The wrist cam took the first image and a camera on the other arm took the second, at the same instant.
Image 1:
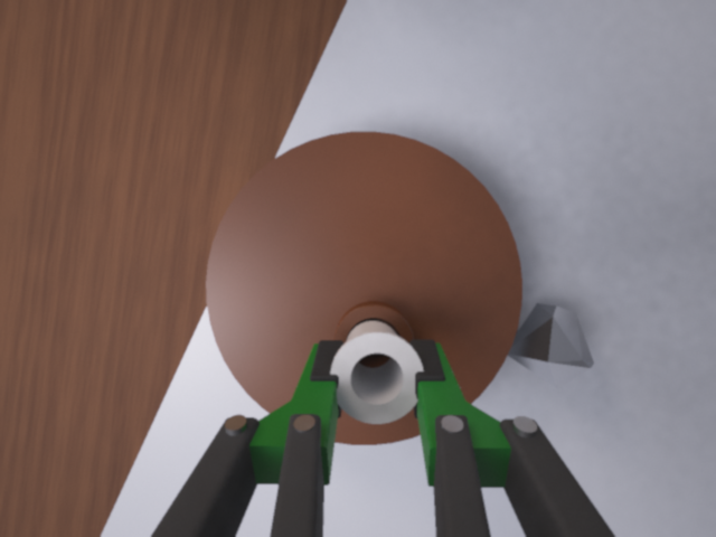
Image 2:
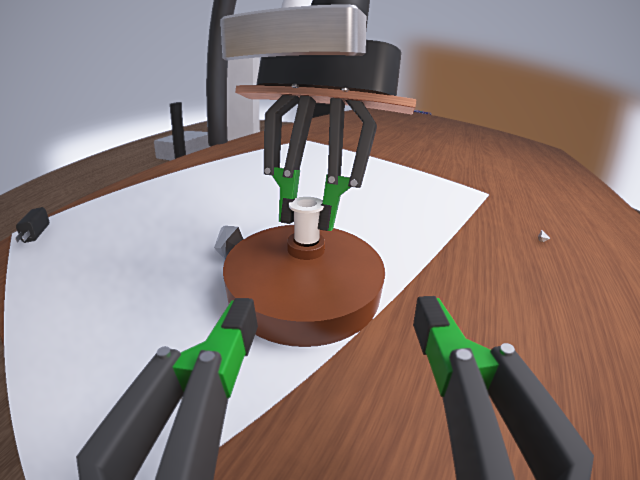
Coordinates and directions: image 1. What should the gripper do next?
It's lined up and straight, so push it straight in.
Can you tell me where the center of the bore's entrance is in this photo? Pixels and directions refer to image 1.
(373, 345)
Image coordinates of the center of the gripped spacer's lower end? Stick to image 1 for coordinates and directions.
(372, 347)
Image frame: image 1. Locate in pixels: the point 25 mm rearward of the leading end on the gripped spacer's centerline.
(376, 375)
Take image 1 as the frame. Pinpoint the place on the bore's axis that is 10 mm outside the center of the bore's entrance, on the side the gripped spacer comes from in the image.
(374, 354)
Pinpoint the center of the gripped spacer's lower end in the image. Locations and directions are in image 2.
(306, 237)
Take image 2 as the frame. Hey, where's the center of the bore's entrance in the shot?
(306, 239)
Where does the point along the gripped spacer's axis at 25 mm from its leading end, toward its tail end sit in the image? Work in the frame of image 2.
(306, 206)
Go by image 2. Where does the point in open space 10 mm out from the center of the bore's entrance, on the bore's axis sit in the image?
(306, 228)
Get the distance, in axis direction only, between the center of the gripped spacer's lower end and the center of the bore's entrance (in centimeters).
0.20 cm
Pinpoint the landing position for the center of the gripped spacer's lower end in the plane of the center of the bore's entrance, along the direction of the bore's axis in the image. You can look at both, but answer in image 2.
(306, 239)
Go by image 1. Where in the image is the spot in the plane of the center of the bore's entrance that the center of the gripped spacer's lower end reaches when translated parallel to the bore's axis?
(372, 346)
